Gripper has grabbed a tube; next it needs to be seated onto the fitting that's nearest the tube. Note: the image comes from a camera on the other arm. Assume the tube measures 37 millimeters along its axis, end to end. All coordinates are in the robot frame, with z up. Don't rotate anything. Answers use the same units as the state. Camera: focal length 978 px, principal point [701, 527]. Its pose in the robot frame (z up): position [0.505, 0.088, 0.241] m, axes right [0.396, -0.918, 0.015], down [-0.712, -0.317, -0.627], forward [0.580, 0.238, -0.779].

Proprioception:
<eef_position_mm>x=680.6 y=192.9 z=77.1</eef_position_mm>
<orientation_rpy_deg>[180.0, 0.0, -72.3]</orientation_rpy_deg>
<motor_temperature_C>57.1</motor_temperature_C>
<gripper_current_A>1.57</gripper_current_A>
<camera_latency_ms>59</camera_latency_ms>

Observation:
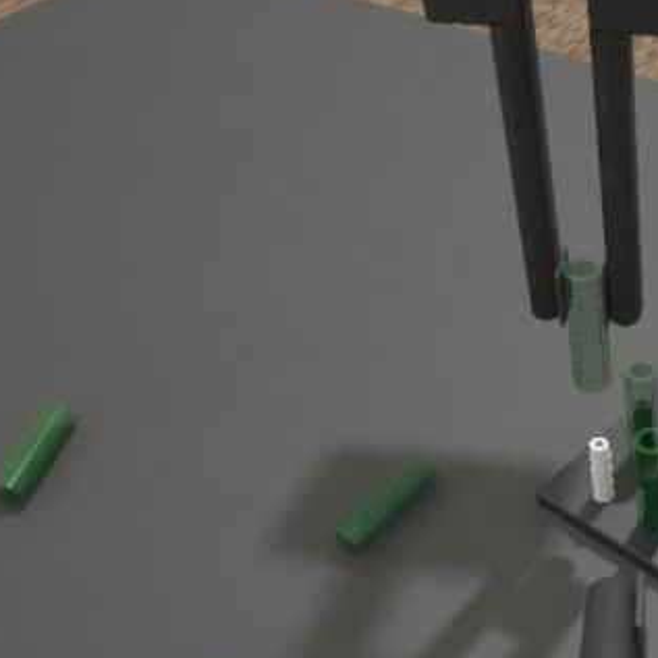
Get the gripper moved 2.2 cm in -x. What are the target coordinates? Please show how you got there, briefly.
Now at x=680.6 y=192.9 z=77.1
Move by x=-22.0 y=0.0 z=0.0
x: 680.6 - 22.0 = 658.6
y: 192.9 + 0.0 = 192.9
z: 77.1 + 0.0 = 77.1
Final answer: x=658.6 y=192.9 z=77.1
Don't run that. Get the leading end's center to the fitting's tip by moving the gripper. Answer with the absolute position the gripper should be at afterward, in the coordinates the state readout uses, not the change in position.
x=680.6 y=192.9 z=52.0
